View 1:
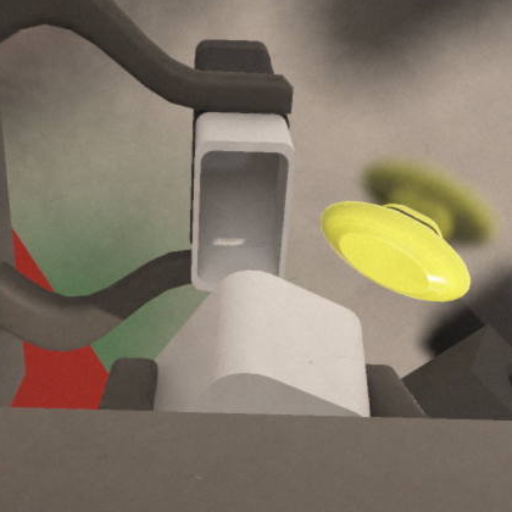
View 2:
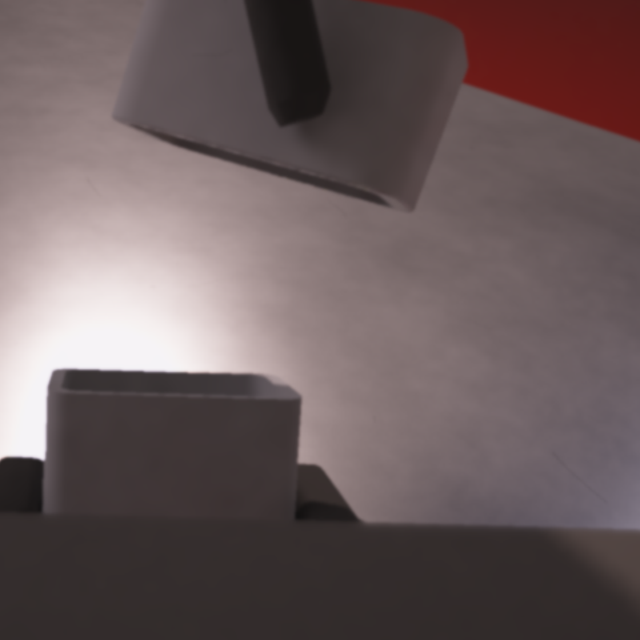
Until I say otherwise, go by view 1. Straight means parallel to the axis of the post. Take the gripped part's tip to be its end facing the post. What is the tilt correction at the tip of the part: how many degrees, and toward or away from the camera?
15° away from the camera
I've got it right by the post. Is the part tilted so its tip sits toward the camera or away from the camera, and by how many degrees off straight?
Tip toward the camera, 15°
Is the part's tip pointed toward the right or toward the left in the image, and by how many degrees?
Toward the right, 6°
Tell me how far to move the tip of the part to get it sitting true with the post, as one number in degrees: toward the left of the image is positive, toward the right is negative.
6°
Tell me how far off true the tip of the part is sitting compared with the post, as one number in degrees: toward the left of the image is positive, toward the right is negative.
-6°
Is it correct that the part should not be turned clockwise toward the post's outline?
Yes
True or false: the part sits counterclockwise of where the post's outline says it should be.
False.
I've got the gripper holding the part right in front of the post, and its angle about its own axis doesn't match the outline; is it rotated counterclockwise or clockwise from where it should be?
It's rotated 27° clockwise from where it should be.
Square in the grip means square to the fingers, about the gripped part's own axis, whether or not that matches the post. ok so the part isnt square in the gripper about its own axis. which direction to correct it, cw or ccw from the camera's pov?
ccw
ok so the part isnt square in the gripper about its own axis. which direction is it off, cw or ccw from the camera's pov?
cw
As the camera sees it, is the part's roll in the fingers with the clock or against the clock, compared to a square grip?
with the clock
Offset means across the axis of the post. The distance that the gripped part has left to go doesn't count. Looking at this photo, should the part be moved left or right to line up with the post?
It should be moved right.
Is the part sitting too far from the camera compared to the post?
Yes
